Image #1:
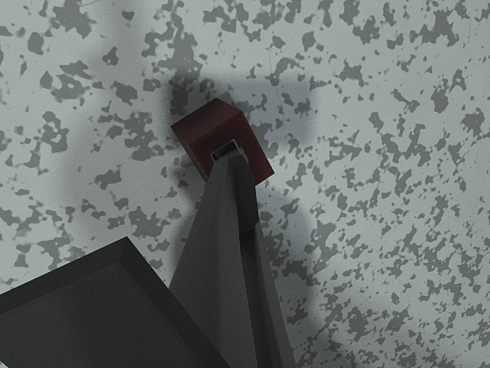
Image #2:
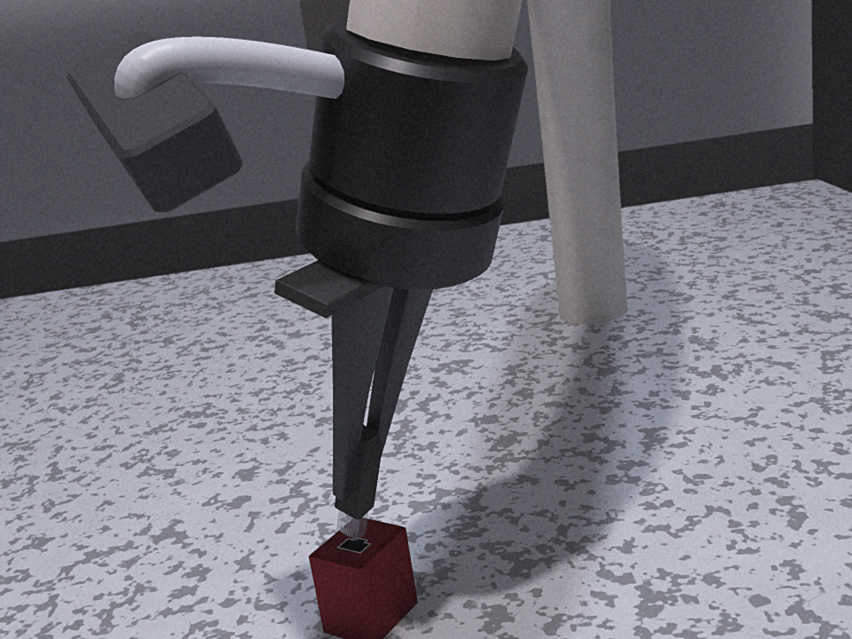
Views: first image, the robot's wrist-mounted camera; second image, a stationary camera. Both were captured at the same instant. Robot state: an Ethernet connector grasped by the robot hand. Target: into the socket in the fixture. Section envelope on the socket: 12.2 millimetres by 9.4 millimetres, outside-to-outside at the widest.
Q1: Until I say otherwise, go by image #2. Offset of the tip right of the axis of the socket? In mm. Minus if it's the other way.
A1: -0.2
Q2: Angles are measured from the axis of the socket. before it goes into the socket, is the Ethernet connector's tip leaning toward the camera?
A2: no
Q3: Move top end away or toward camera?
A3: away
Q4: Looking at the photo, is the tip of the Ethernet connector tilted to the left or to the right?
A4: To the left.
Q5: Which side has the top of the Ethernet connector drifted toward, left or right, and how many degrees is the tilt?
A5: Right, 13°
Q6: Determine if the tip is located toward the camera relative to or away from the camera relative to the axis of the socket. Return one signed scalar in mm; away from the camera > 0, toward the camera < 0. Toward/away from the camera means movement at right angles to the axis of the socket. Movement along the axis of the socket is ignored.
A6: 1.3
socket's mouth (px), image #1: (226, 153)
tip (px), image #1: (233, 157)
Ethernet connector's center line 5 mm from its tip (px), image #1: (233, 162)
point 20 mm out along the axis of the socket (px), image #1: (240, 165)
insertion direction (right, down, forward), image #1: [-0.35, -0.32, 0.88]
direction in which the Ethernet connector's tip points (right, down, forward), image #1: [-0.04, -0.46, 0.89]
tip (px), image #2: (350, 531)
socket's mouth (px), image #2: (354, 545)
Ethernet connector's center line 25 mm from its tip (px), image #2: (356, 489)
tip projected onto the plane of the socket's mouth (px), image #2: (353, 544)
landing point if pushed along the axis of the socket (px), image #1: (228, 154)
